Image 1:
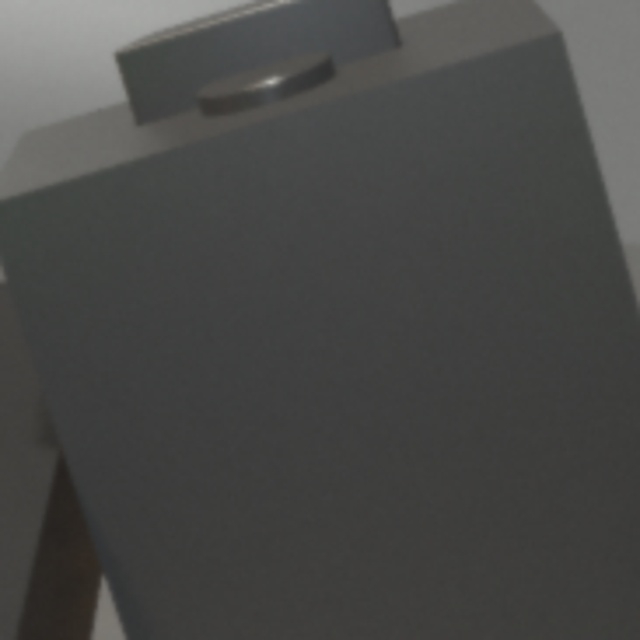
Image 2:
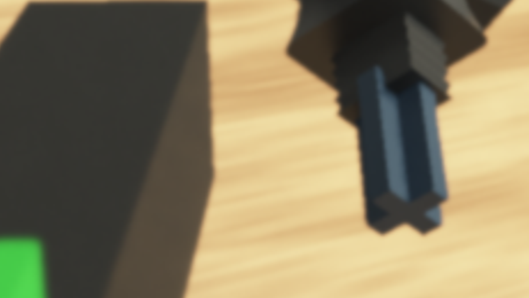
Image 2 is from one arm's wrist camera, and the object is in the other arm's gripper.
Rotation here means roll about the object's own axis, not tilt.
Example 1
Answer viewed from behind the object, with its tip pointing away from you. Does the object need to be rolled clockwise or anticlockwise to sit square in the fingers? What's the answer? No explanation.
clockwise
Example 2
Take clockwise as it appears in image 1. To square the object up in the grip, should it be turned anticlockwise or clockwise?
clockwise
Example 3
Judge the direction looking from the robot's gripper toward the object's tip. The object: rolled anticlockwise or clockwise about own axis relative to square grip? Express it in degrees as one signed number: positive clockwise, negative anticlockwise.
-16.4
